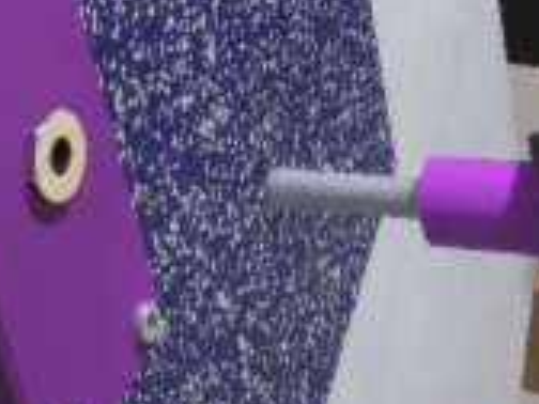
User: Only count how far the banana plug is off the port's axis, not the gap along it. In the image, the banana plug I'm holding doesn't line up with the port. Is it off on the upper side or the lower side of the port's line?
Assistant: lower

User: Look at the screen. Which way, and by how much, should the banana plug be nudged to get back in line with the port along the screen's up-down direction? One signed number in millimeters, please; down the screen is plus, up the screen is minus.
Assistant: -2 mm

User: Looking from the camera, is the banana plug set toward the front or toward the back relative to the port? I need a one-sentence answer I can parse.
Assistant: It is set toward the back.

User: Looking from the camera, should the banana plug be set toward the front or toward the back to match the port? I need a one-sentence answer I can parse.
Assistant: It should be set toward the front.

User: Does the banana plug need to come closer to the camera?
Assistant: Yes.
